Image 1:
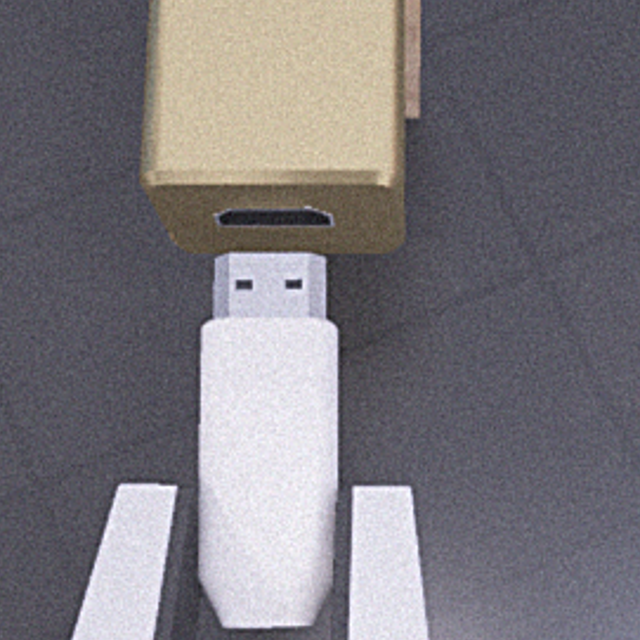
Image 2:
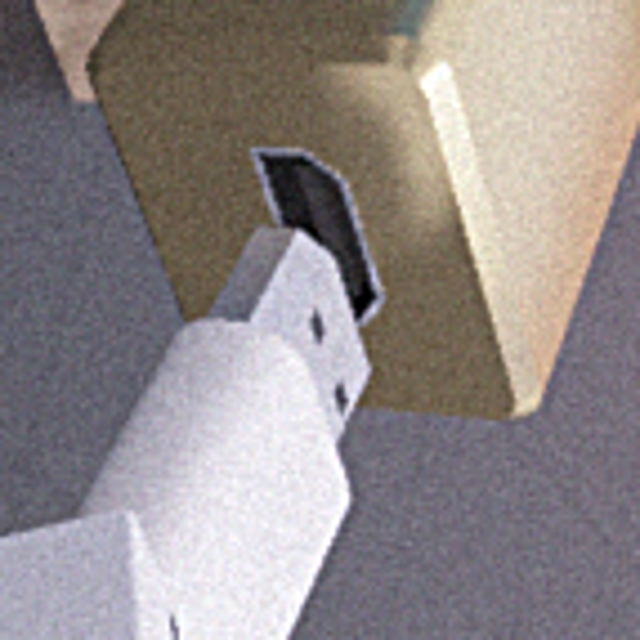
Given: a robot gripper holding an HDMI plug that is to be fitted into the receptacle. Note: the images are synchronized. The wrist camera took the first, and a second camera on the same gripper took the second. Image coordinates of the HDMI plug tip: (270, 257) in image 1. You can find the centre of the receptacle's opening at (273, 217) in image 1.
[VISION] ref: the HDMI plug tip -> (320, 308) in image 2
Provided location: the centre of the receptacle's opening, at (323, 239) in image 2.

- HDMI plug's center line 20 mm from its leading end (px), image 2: (193, 557)
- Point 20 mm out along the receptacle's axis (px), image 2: (213, 468)
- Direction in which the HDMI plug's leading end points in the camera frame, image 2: [0.47, -0.64, 0.61]
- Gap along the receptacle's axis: 6.3 mm
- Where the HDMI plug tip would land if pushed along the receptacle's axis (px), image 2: (351, 240)
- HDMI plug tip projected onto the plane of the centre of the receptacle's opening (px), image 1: (271, 211)
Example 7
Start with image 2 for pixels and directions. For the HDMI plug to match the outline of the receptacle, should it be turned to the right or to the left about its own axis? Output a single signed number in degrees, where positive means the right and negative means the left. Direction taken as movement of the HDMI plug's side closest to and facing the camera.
-2
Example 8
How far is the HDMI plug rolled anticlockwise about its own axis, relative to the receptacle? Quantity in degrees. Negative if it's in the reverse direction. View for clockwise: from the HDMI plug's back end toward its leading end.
-2
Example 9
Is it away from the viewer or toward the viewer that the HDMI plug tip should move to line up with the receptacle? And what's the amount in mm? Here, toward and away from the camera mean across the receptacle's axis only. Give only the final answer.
Away, 1.1 mm
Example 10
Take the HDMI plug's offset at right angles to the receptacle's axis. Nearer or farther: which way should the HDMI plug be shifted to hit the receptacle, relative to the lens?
Farther
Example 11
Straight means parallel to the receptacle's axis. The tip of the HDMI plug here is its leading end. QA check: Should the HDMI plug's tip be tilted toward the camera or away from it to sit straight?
The tip should be tilted 2° away from the camera.
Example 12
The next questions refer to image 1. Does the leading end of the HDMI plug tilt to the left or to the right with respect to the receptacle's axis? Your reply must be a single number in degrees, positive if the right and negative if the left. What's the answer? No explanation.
-1
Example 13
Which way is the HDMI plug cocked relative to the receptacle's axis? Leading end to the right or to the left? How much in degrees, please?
Left, 1°
